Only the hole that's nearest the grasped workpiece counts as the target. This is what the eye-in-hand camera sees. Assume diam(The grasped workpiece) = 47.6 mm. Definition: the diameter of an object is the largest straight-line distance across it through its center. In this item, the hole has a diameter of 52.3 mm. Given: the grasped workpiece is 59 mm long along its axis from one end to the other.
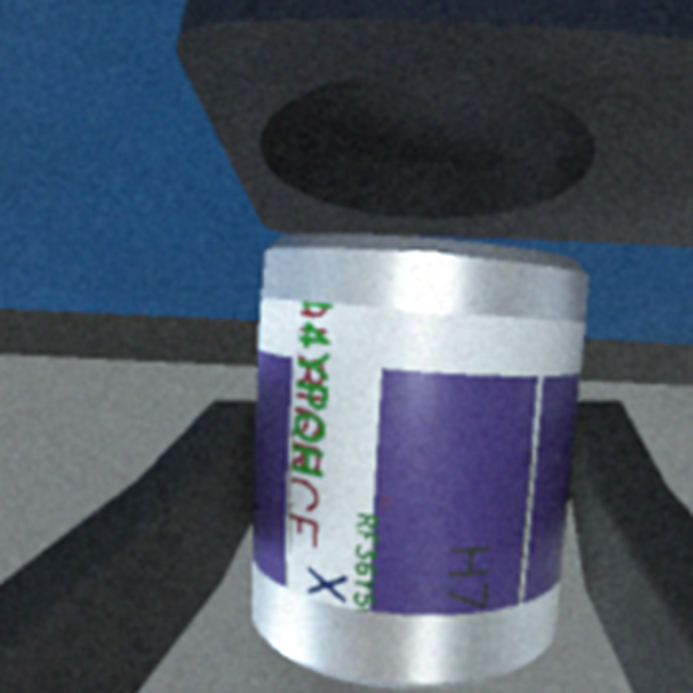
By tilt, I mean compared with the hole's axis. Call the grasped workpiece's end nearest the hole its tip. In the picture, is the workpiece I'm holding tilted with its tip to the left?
No

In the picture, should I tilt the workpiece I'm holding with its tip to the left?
Yes

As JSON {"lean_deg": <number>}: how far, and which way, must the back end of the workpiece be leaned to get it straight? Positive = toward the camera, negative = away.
{"lean_deg": 15}

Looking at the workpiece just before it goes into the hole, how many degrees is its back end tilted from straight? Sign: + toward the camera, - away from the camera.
-15°
